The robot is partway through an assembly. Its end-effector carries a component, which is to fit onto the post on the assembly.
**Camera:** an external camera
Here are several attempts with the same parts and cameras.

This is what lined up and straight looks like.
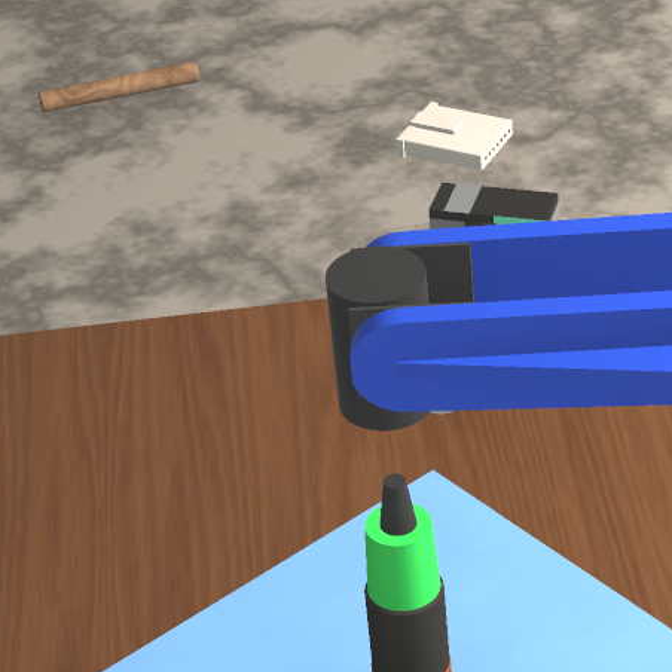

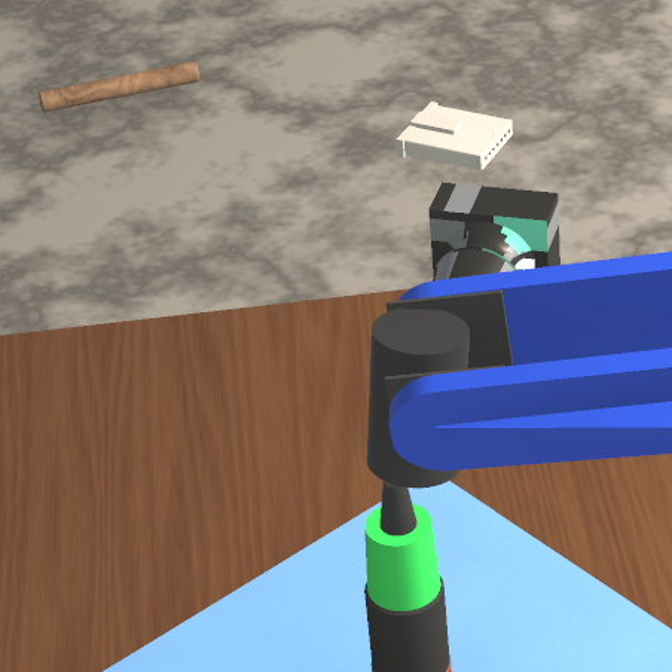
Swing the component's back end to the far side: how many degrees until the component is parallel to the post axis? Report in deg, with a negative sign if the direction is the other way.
-6
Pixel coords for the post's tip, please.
(394, 480)
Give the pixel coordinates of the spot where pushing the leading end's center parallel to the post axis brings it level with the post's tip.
(415, 479)

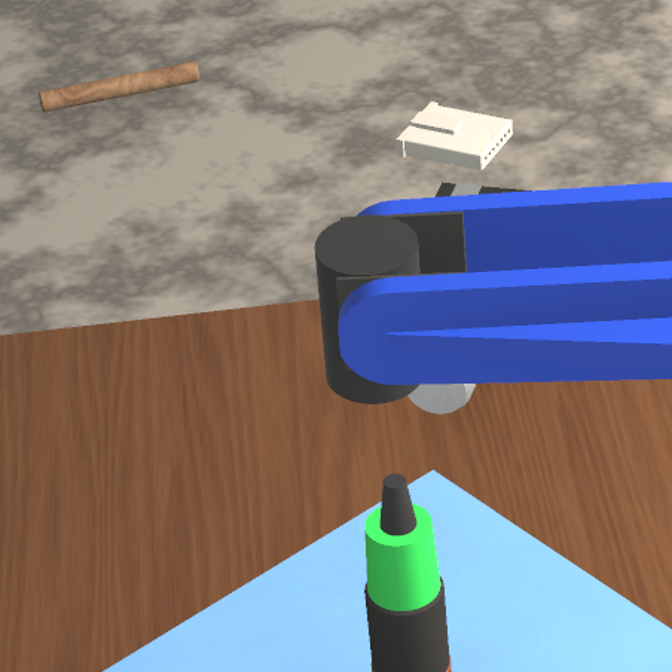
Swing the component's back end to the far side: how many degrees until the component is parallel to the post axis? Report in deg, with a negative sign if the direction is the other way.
2
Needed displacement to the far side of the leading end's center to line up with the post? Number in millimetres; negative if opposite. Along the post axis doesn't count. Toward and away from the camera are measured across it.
4
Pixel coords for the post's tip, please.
(394, 480)
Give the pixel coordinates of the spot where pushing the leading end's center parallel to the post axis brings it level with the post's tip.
(387, 496)

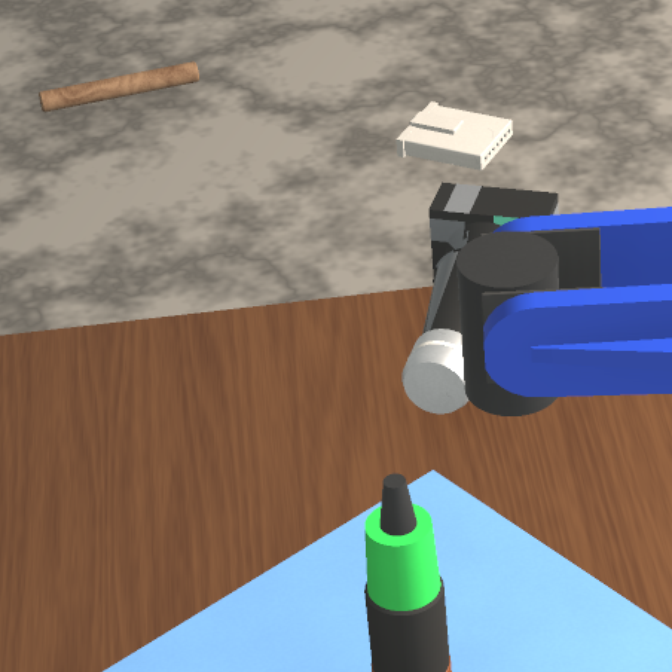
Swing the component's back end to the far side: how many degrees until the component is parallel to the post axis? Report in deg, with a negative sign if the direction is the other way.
0
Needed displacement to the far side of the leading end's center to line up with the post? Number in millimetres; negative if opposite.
0
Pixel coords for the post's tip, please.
(394, 480)
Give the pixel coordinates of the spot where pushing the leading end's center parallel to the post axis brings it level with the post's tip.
(517, 471)

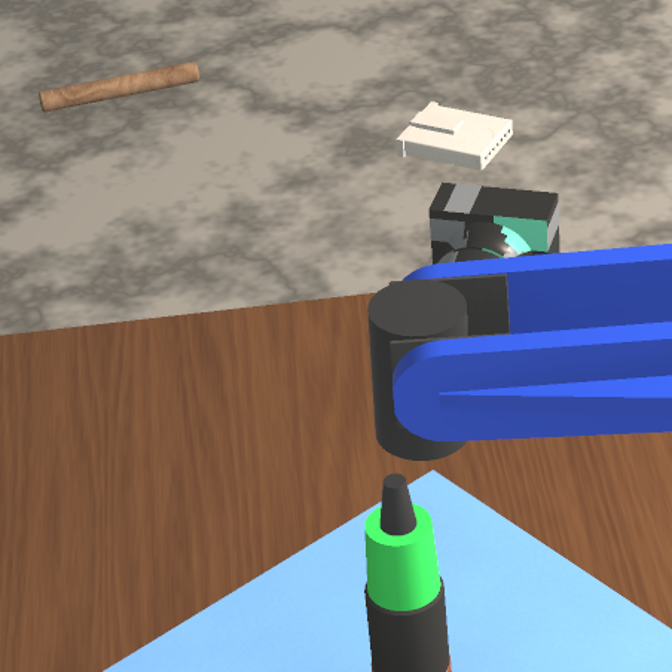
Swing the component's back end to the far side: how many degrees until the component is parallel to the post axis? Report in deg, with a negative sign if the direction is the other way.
0
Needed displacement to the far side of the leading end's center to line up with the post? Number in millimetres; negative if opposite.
-2
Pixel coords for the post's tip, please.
(394, 480)
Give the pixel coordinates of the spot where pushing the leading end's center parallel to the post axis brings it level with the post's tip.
(426, 471)

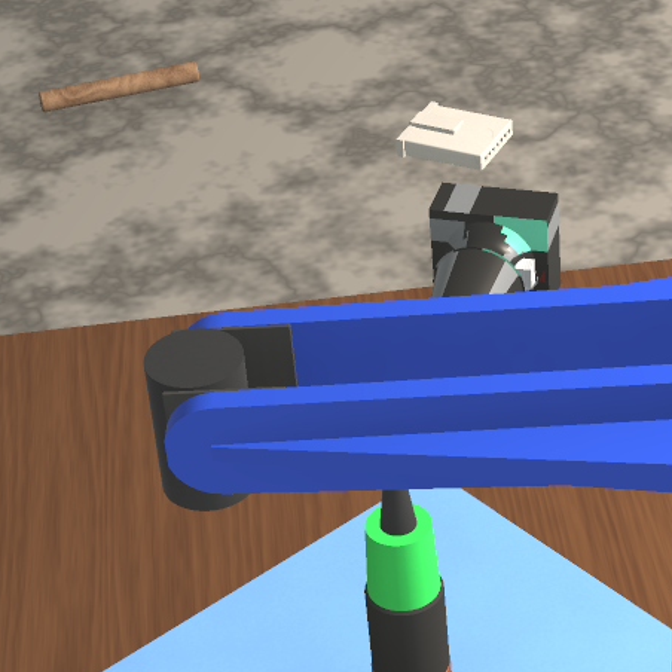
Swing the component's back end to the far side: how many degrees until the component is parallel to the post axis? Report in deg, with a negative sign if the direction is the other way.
0
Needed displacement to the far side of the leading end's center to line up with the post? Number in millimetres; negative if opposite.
2
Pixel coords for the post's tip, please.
(394, 480)
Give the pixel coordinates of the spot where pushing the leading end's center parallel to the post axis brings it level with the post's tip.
(215, 511)
